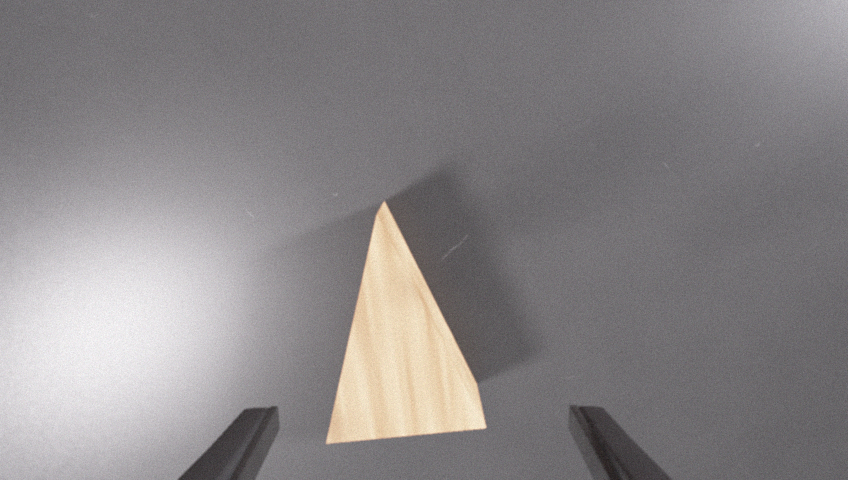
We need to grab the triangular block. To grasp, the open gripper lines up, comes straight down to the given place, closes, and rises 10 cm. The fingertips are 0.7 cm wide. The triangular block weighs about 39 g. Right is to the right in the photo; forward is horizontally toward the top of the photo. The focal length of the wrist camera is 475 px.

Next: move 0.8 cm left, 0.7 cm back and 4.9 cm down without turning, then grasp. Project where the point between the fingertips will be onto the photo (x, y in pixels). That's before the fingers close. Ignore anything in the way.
[399, 352]

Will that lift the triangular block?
Yes

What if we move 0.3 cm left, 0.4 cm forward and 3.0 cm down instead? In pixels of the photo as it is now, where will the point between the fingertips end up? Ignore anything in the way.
[415, 348]

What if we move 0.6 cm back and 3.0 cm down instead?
[423, 379]

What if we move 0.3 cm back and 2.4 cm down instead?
[423, 378]

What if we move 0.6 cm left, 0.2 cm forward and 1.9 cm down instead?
[403, 371]
